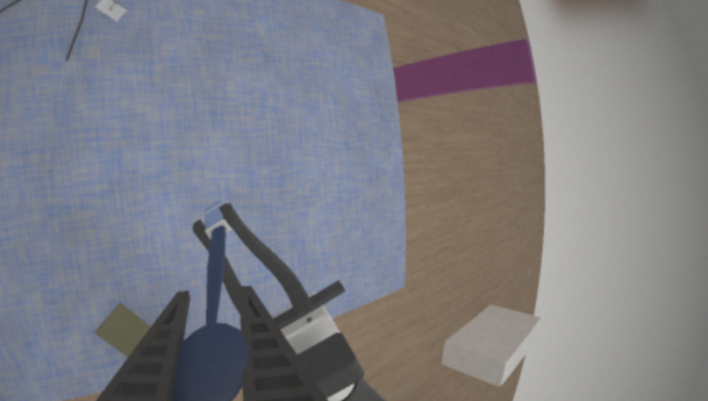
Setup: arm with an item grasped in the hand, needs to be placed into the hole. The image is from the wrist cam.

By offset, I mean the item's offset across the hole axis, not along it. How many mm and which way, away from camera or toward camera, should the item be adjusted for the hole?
4 mm away from the camera.
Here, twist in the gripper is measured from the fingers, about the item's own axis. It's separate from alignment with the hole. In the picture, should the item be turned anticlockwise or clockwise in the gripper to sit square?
clockwise
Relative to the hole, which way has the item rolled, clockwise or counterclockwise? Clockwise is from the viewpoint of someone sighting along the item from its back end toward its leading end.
clockwise
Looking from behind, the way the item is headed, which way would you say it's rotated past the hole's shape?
Clockwise.
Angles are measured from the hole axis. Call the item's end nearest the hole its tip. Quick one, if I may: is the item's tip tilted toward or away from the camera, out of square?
Toward
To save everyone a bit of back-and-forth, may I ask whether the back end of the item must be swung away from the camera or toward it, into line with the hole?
Toward
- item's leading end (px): (219, 227)
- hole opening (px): (218, 230)
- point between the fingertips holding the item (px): (214, 292)
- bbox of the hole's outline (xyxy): [210, 225, 225, 236]
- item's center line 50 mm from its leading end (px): (215, 267)
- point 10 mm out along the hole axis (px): (218, 236)
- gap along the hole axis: 7 mm
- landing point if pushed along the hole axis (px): (218, 224)
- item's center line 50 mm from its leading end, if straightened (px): (224, 262)
